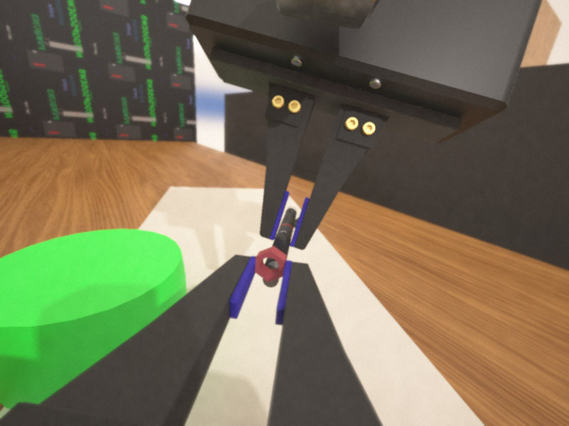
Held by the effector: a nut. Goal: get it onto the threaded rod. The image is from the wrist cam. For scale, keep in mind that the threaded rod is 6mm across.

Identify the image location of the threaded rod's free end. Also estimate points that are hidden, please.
(270, 280)
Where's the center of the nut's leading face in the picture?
(272, 260)
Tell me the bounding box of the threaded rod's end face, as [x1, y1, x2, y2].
[262, 273, 278, 287]
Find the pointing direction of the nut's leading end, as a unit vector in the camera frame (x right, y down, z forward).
[0.15, -0.22, 0.96]
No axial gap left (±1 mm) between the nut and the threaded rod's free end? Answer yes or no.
Yes
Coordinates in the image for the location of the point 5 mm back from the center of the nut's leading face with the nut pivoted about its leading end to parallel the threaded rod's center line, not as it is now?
(270, 266)
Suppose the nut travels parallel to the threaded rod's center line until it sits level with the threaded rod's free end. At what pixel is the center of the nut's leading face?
(272, 259)
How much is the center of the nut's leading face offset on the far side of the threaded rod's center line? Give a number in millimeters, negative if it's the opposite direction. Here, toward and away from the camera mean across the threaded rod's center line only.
-8.1
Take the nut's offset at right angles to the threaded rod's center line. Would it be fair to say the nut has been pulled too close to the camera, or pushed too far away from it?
pulled
